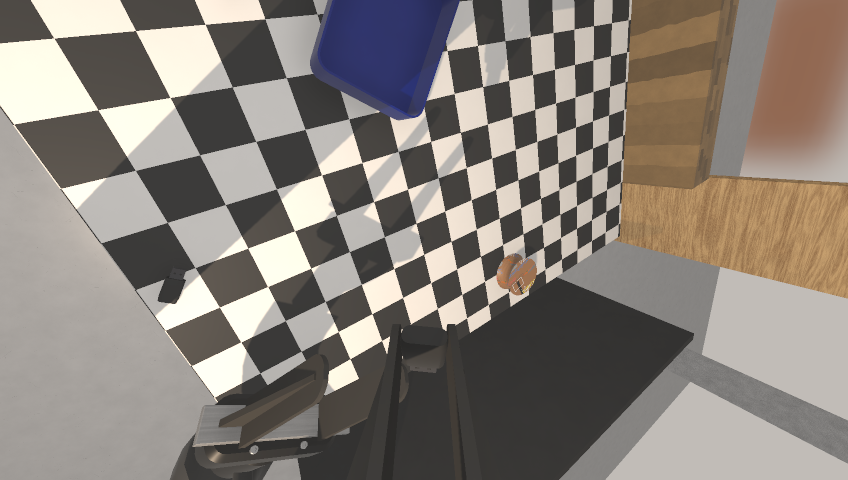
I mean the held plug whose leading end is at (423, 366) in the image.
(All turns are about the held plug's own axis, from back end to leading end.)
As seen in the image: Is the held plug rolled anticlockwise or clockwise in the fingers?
clockwise

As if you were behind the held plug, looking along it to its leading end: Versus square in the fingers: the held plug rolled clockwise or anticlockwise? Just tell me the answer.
clockwise

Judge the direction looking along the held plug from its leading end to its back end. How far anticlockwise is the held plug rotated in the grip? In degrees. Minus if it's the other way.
+5.3
